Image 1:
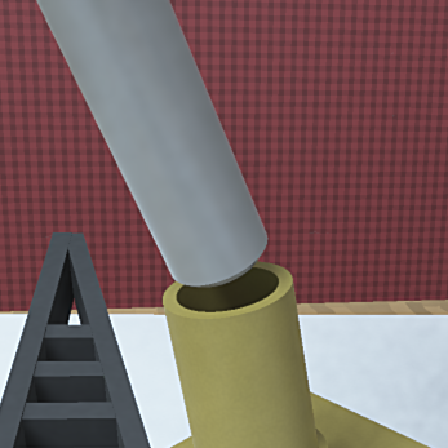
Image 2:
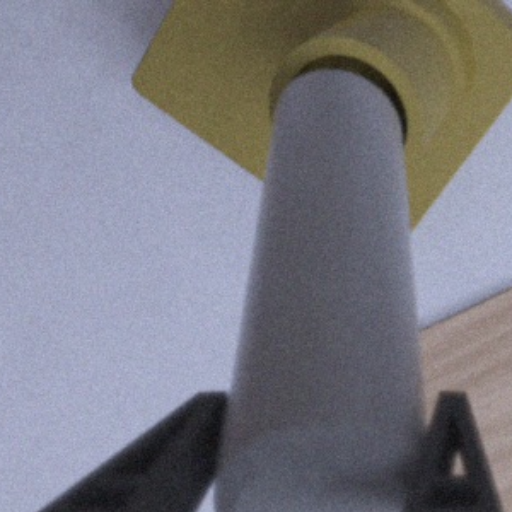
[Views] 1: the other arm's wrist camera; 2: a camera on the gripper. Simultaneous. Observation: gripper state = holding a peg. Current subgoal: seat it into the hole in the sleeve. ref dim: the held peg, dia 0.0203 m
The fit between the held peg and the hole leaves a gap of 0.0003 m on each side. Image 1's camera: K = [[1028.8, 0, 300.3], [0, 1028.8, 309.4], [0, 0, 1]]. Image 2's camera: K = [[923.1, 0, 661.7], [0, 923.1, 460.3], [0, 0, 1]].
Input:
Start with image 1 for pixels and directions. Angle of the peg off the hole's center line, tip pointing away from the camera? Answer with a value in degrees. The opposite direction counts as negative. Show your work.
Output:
If it were straight, the peg would be seen about 68° from end-on
It's seen about 60° from end-on
Its back end leans 68 - 60 = 8° closer to the camera, so its tip points farther from the camera
Answer: 8
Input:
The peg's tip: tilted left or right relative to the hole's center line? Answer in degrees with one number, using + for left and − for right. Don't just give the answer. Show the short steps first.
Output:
Tip at (222, 261)
50 mm back along its center line: (117, 29)
If it were straight, that would be at (174, 3)
The difference has a component of 60.6 px left
At about 5.78 px/mm, that's 60.6 / 5.78 = 10.5 mm
Its back end leans asin(10.5 / 50) = 12° that way, so its tip points right
Answer: -12
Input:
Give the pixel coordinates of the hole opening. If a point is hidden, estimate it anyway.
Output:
(227, 288)
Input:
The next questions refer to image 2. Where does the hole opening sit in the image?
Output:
(347, 118)
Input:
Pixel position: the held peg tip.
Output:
(339, 126)
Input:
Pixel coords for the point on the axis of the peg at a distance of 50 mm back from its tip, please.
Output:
(334, 278)
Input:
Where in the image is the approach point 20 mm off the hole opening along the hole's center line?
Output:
(317, 148)
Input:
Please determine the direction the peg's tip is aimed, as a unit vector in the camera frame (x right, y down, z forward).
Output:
[-0.24, -0.66, 0.71]
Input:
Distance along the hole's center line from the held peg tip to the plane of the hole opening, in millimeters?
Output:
5.9 mm
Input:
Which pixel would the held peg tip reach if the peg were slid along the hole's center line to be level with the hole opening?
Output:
(347, 118)
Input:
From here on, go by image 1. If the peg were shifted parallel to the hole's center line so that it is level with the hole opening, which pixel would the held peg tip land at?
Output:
(227, 288)
